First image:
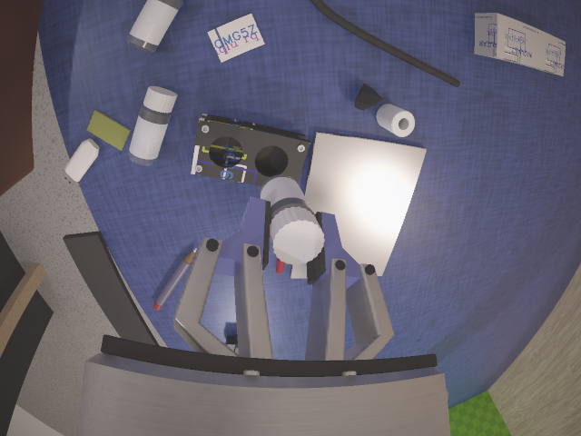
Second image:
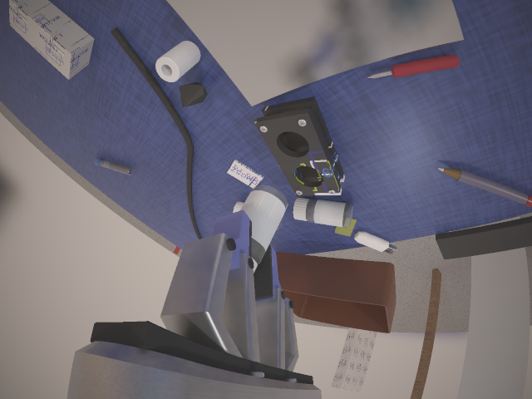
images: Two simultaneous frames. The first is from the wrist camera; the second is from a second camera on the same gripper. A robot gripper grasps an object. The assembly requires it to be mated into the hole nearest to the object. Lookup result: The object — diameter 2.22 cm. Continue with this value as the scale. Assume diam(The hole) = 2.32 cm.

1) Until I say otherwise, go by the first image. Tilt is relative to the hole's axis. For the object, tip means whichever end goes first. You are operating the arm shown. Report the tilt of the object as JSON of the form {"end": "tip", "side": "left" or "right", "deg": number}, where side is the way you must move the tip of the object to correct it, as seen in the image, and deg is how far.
{"end": "tip", "side": "right", "deg": 2.6}
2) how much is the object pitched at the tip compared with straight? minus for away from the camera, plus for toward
-3.2°
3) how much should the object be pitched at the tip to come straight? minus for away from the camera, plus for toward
+3.2°
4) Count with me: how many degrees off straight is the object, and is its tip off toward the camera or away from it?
3.2 degrees, away from the camera.
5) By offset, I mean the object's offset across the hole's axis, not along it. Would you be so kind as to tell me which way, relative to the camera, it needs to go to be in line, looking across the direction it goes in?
Toward the camera
